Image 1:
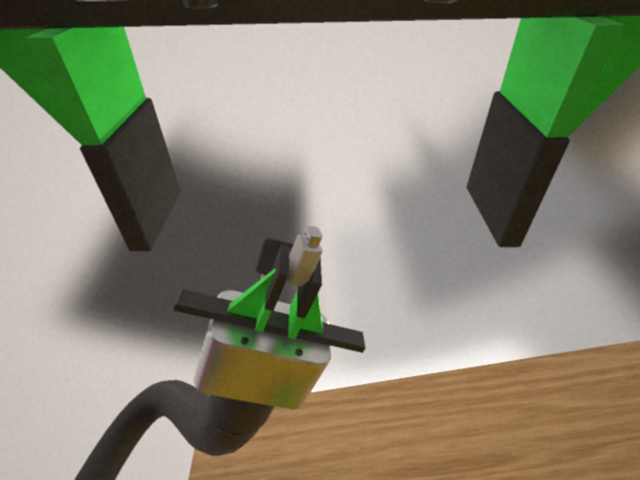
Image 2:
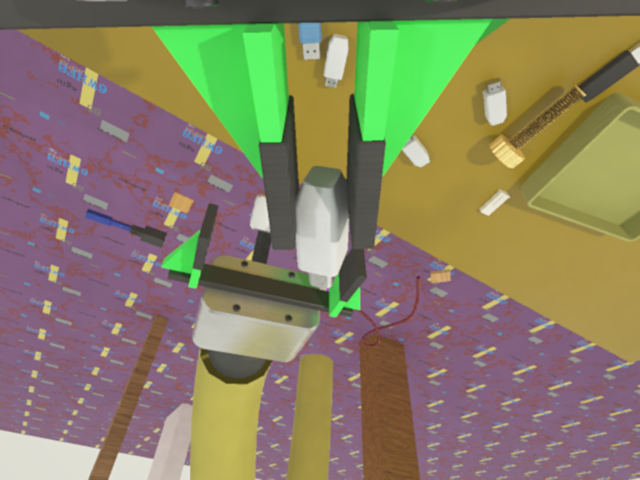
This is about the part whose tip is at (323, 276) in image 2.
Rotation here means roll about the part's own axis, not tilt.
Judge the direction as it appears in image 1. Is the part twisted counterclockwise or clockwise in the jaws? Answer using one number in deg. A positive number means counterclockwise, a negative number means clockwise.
+18

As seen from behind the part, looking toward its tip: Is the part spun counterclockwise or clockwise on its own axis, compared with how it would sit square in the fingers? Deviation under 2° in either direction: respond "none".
clockwise

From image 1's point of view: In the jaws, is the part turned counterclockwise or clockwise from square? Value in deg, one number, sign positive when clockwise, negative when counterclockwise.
-18

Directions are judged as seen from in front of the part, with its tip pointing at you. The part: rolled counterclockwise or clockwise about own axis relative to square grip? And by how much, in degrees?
counterclockwise, 18°
